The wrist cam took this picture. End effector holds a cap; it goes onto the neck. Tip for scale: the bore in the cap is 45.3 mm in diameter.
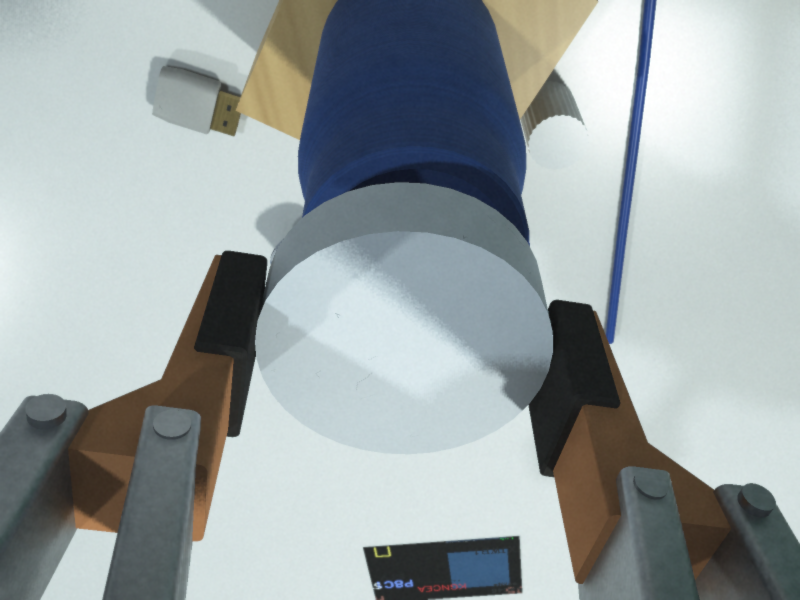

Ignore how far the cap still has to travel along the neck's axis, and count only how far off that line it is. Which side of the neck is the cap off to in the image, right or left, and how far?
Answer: Left, 2 mm

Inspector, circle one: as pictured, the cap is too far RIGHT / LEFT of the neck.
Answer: Left
